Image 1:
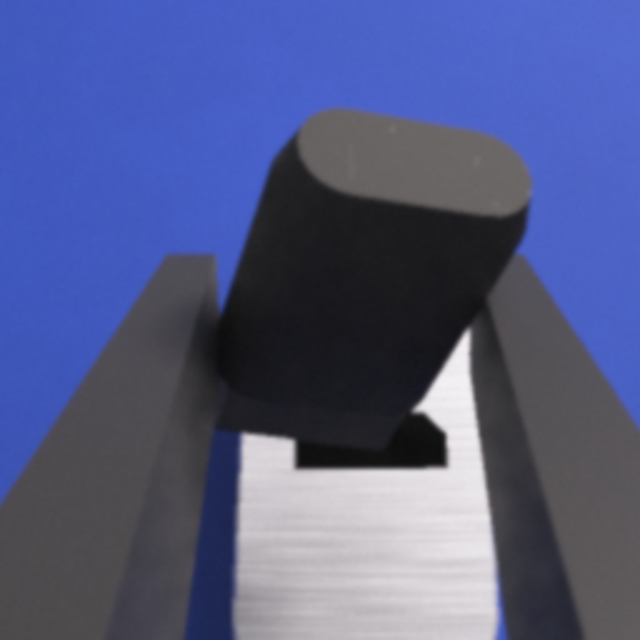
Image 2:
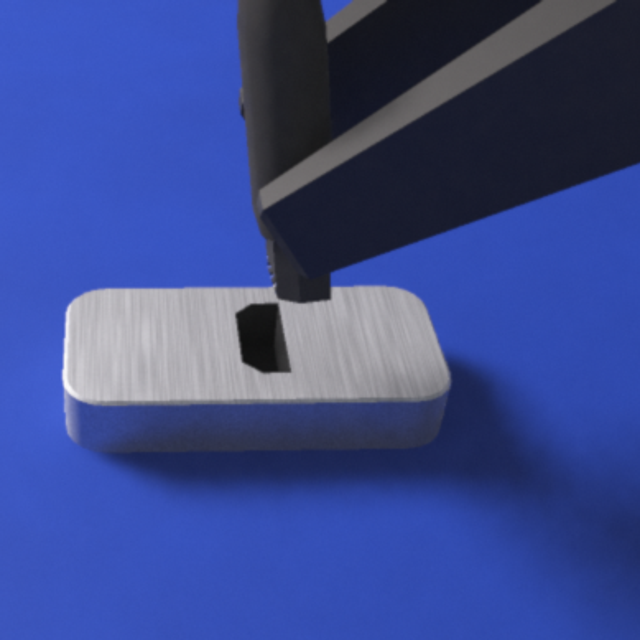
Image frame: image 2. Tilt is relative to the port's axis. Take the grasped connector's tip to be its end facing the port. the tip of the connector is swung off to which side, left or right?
right
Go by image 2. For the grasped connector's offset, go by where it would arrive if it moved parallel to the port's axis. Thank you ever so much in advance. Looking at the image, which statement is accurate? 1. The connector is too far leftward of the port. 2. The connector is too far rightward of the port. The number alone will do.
2
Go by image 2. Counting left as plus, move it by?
6 mm
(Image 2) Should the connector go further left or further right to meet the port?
left
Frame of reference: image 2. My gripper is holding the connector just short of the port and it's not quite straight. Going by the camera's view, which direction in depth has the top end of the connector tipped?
Away from the camera
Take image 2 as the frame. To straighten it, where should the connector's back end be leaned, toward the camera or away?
It should be leaned toward the camera.
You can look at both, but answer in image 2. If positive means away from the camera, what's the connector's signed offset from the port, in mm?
-9 mm
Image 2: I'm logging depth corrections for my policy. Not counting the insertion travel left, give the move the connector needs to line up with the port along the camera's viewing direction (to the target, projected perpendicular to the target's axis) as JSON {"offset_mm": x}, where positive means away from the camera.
{"offset_mm": 9}
